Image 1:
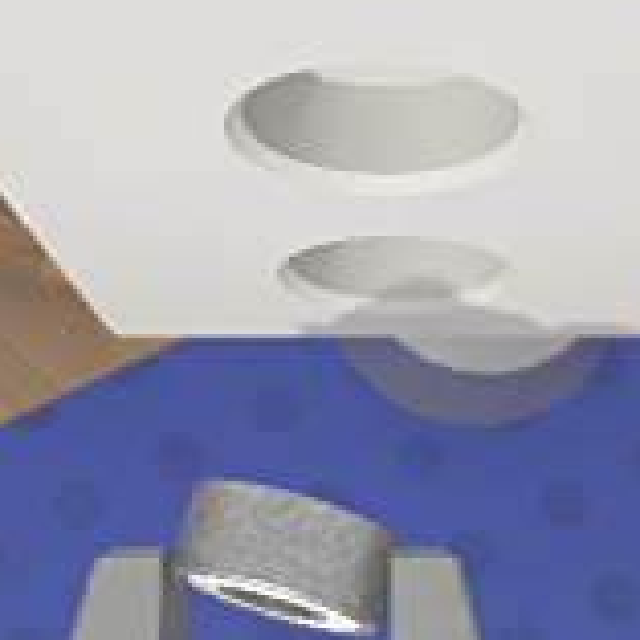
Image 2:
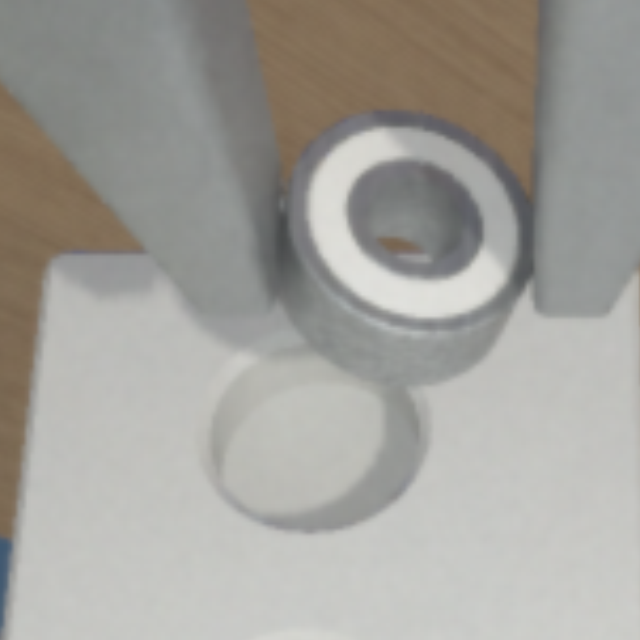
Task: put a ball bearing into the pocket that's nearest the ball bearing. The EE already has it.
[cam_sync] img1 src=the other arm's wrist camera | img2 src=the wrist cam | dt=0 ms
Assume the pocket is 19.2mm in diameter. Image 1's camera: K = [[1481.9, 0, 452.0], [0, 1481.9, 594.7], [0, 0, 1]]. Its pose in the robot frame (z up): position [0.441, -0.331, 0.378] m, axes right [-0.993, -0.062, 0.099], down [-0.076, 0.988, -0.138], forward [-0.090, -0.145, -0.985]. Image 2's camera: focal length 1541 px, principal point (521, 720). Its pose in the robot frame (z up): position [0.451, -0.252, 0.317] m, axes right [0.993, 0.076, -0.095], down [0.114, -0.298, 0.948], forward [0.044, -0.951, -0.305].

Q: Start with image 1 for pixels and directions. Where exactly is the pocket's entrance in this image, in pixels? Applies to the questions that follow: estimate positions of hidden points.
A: (397, 278)

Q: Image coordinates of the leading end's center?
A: (298, 517)

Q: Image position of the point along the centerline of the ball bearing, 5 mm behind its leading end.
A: (282, 570)

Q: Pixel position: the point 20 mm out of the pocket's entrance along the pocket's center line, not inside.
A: (396, 498)

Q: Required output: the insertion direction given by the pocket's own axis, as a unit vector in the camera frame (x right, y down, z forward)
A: [0.00, -0.99, 0.11]

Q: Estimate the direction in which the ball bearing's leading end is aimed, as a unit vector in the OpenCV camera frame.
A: [0.26, -0.95, 0.17]

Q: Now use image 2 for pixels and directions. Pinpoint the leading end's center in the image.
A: (393, 277)

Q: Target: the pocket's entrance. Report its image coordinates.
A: (313, 427)

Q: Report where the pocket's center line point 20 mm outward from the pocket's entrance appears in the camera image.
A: (284, 297)

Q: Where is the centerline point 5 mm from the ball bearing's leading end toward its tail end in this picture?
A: (407, 242)

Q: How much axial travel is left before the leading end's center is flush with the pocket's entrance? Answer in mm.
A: 22 mm

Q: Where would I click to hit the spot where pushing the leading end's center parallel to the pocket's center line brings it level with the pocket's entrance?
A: (408, 420)

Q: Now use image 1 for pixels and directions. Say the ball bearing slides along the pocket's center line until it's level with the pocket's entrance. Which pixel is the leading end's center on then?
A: (301, 281)

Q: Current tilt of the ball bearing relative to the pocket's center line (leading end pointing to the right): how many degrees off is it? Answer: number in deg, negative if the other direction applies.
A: 15.3

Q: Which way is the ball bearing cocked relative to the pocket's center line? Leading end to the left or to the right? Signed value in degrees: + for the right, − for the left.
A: 15.3

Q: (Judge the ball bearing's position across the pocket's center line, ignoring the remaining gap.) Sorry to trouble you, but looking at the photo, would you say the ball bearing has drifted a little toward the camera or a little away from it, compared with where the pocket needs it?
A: away

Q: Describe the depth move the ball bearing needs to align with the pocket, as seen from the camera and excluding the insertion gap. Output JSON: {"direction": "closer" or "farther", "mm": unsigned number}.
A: {"direction": "closer", "mm": 1}
